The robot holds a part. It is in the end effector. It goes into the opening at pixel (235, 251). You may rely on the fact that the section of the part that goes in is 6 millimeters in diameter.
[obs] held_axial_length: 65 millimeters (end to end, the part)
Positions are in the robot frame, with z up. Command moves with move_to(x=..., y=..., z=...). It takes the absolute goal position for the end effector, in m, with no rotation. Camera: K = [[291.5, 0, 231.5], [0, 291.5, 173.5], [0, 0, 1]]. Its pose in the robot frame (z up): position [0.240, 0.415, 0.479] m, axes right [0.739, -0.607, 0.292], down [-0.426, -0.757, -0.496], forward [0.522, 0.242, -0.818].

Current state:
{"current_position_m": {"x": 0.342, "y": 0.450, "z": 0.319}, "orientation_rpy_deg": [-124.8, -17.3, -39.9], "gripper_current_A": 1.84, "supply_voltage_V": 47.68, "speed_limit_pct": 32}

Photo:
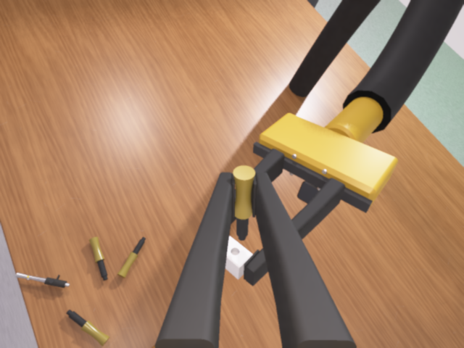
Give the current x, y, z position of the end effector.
{"x": 0.342, "y": 0.450, "z": 0.319}
